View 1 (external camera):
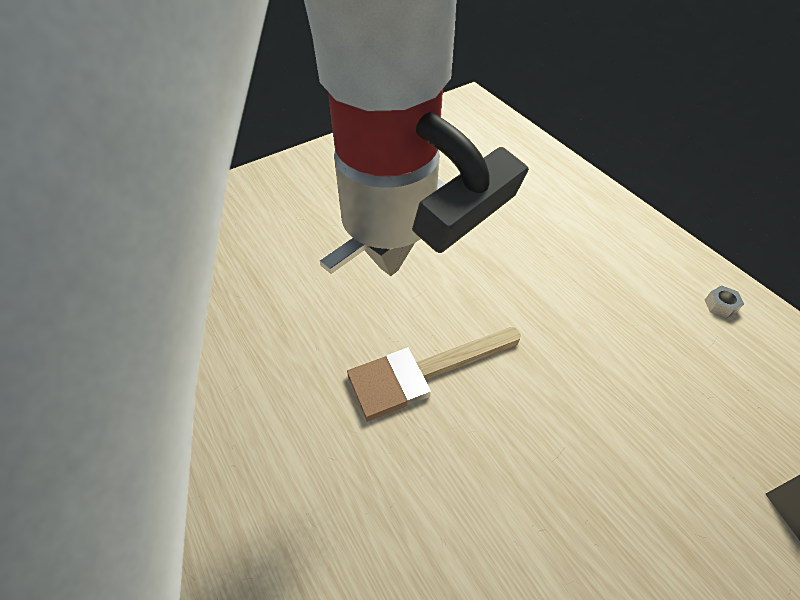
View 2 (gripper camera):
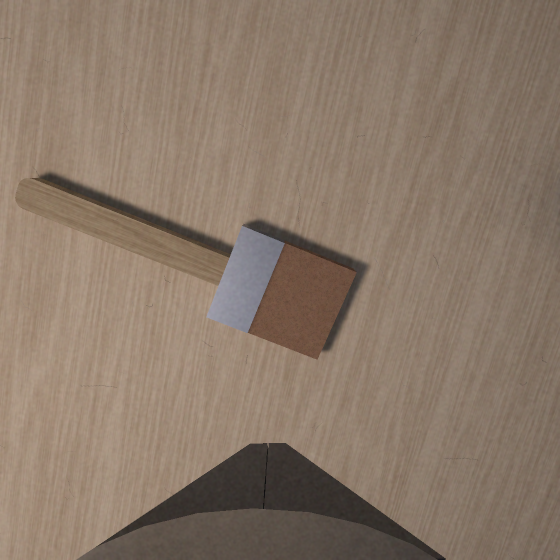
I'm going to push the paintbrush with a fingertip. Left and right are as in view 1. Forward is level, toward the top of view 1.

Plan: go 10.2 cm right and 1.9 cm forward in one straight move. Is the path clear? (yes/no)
yes
